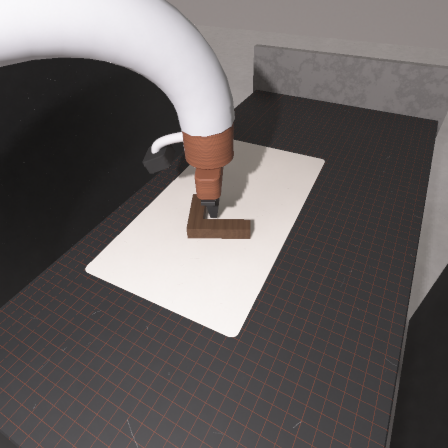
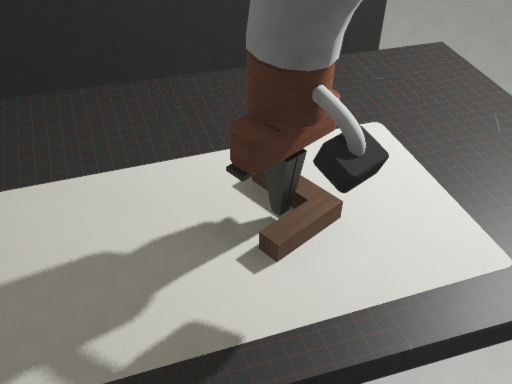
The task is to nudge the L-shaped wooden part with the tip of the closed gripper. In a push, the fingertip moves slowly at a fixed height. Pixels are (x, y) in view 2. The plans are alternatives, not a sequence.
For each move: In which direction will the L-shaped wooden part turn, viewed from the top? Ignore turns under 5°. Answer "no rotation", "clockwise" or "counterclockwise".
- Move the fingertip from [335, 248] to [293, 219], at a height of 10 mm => clockwise
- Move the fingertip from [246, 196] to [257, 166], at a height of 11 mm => clockwise
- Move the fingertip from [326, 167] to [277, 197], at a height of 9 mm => counterclockwise
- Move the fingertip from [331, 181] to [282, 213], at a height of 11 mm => no rotation
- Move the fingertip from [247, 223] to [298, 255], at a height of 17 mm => counterclockwise
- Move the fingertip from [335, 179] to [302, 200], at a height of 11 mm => no rotation
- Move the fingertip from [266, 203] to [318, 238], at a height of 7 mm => counterclockwise
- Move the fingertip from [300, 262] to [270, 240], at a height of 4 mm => clockwise
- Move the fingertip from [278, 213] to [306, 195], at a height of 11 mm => no rotation
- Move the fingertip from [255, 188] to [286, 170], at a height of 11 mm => clockwise
